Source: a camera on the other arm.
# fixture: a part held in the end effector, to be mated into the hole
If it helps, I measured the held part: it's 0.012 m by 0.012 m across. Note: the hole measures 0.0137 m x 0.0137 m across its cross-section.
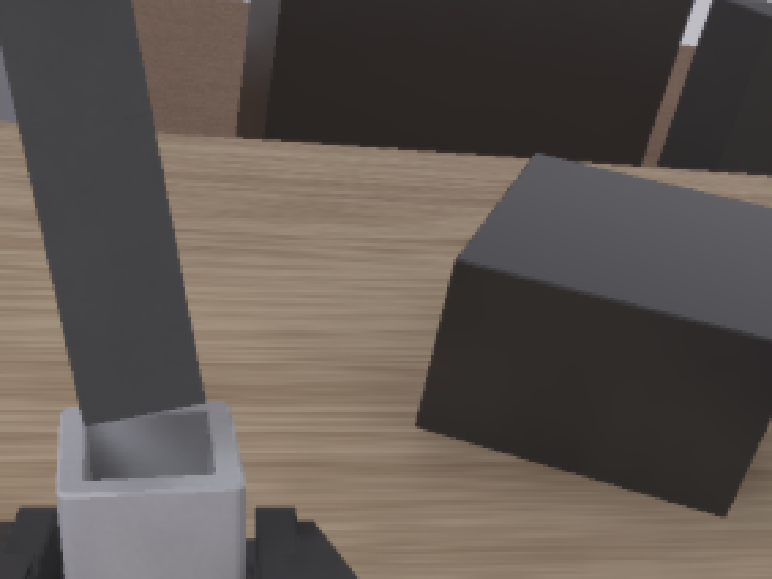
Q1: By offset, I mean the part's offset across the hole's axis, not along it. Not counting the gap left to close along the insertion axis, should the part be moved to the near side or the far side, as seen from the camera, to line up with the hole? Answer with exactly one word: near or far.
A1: far
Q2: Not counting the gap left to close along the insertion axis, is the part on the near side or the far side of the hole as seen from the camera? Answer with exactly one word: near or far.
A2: near
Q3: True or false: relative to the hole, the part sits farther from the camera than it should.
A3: False
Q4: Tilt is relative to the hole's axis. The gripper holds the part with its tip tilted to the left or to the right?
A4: The tip is tilted to the right.
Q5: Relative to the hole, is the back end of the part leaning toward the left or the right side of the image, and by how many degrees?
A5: Toward the left side, 8 degrees
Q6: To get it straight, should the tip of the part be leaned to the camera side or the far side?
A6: Lean it 22° to the far side.
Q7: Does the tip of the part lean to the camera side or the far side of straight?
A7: It leans to the camera side, by 22°.
